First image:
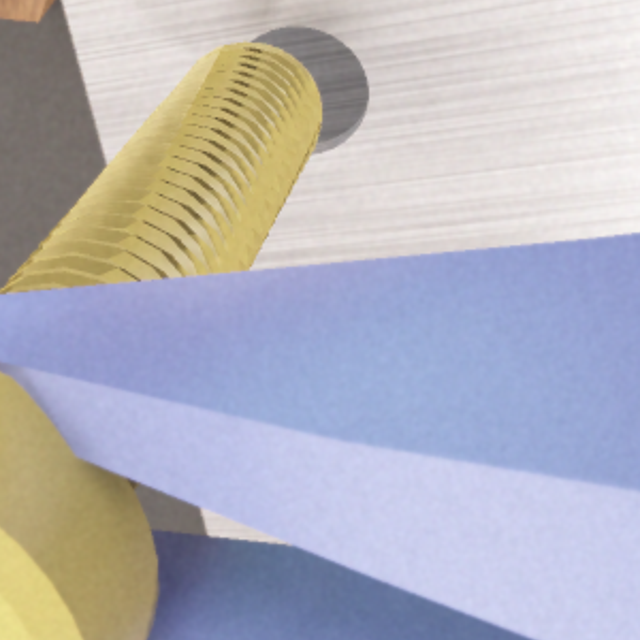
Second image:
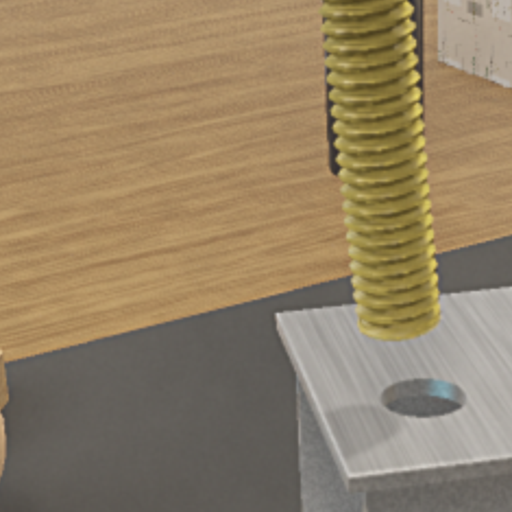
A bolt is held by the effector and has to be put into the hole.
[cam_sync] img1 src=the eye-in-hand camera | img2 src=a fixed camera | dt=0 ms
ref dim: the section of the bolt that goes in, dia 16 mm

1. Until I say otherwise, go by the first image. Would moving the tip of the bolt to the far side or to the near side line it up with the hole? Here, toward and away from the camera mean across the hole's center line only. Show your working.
The first image: tip at (251, 109), hole at (297, 92)
The second image: tip at (399, 323), hole at (423, 397)
Let g be the gap along the axis, d the offset away from the first image's camera, and s the offset to the right in the first image
s ≈ -3.9 mm
In the first image it looks 3.4 mm out along the axis: 0.39 g + 0.92 d + 0.02 s = 3.4
In the second image it looks 13.6 mm out along the axis: 0.89 g - 0.14 d + 0.42 s = 13.6
Solving: g = 16.6 mm, d = -3.3 mm
Answer: far side

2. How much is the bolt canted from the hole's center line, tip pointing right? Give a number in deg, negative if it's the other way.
3

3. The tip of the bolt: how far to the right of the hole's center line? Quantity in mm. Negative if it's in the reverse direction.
-3.9

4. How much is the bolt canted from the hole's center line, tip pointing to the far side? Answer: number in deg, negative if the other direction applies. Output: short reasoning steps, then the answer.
Tip at (251, 109)
50 mm back along its center line: (127, 291)
If it were straight, that would be at (145, 341)
The difference has a component of 37.1 px to the near side
At about 10.33 px/mm, that's 37.1 / 10.33 = 3.6 mm
Its rear end leans asin(3.6 / 50) = 4° that way, so its tip points to the far side
Answer: 4

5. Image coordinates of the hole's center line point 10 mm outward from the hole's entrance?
(284, 124)

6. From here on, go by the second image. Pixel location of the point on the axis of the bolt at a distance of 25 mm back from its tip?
(385, 196)

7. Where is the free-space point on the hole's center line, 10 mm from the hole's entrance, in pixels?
(423, 349)

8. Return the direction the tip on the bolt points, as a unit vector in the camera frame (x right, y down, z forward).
[0.13, 0.88, 0.46]

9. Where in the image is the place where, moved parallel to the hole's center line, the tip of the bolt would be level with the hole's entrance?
(400, 404)

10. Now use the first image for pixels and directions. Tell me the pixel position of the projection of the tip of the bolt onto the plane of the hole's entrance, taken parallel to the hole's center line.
(276, 56)

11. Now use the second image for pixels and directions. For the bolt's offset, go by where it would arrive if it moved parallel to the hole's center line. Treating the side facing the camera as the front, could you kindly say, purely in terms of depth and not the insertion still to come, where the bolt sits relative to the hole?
In front of it

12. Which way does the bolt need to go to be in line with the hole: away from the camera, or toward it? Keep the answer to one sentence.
It needs to go away from the camera.

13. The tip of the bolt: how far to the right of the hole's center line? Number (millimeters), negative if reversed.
-4.4

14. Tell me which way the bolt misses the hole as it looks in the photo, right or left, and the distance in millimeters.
Left, 4.4 millimeters
